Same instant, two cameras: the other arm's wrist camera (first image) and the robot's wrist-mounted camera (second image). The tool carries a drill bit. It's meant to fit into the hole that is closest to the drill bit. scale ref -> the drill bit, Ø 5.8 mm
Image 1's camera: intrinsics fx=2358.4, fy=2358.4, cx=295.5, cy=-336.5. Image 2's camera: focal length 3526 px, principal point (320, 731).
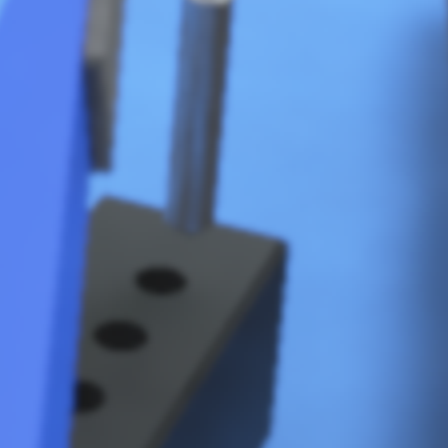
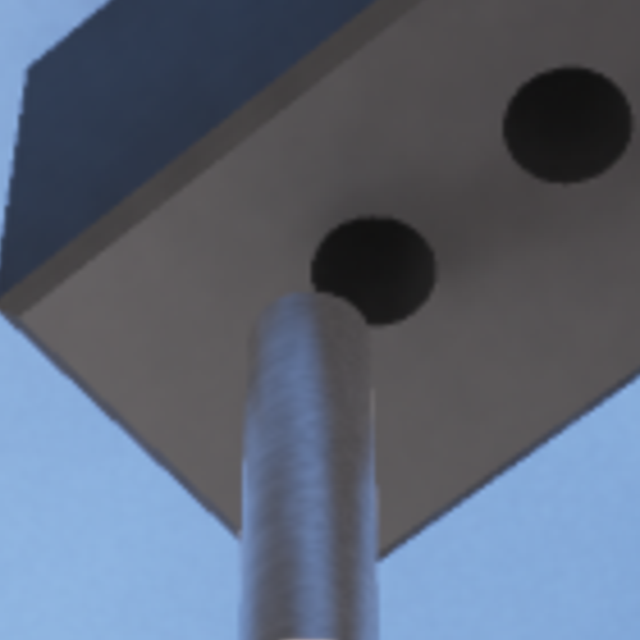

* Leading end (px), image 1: (189, 222)
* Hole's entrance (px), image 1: (160, 280)
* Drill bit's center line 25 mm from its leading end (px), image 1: (206, 15)
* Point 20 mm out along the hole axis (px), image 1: (173, 117)
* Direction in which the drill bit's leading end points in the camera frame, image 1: [-0.09, 0.95, 0.30]
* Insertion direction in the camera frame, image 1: [-0.09, 0.95, 0.30]
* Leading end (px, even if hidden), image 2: (309, 340)
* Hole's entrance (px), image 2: (373, 272)
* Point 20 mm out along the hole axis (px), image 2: (379, 501)
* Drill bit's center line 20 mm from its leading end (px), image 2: (308, 585)
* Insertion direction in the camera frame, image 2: [0.00, -0.60, 0.80]
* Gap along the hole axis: 6.6 mm
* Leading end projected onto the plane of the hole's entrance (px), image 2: (310, 269)
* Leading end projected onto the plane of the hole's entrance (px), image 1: (185, 275)
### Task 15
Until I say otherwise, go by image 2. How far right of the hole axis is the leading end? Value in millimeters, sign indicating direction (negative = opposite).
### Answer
-3.0
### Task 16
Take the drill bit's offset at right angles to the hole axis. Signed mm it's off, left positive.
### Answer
3.0 mm
